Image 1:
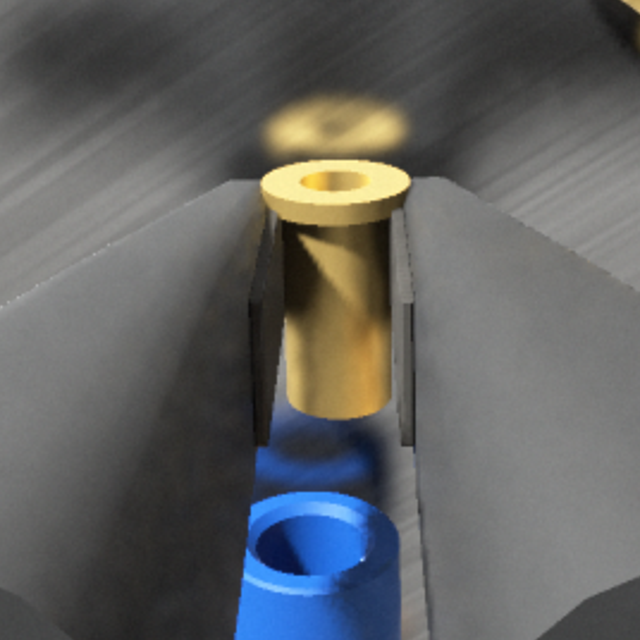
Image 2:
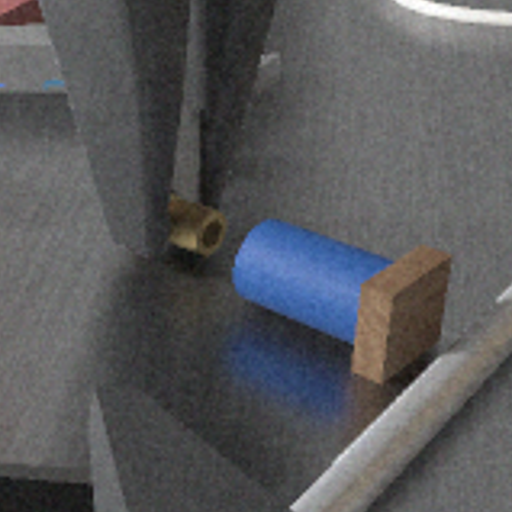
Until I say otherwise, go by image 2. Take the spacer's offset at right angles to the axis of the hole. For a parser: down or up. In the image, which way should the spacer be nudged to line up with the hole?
down

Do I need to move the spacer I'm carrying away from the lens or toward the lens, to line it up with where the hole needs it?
I need to move it toward the lens.

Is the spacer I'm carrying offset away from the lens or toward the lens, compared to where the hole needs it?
It's offset away from the lens.
